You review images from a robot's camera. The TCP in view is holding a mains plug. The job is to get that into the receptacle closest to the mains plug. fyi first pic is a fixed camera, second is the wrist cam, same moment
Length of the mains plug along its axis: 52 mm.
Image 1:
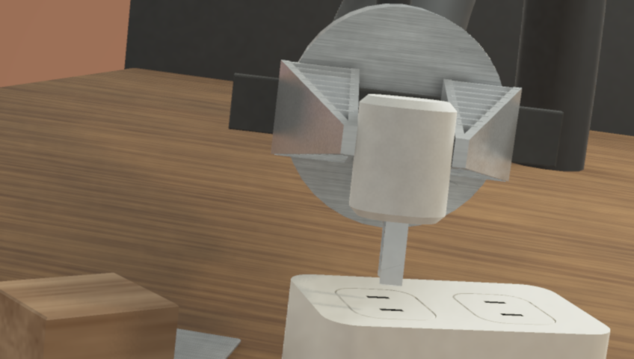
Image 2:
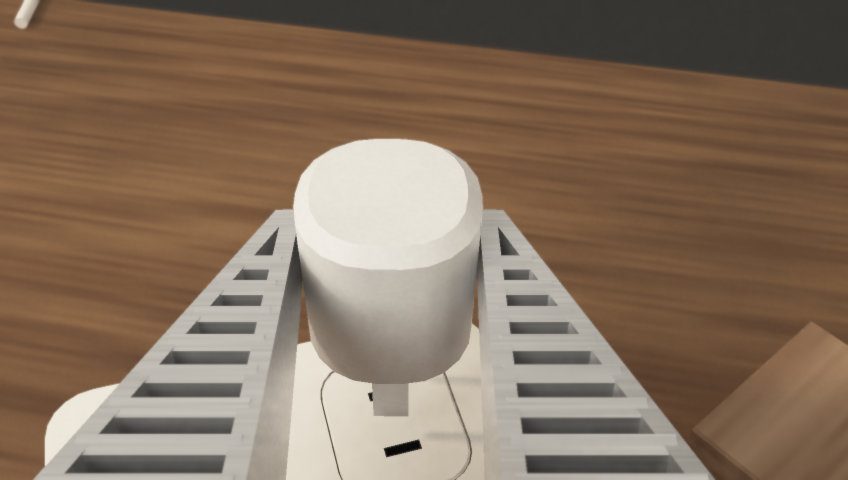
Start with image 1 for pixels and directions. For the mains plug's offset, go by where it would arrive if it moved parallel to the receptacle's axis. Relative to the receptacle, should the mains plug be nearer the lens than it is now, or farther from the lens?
Farther

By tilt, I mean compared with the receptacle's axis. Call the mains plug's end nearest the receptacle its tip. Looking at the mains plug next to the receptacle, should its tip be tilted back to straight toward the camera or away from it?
Its tip should be tilted back away from the camera.
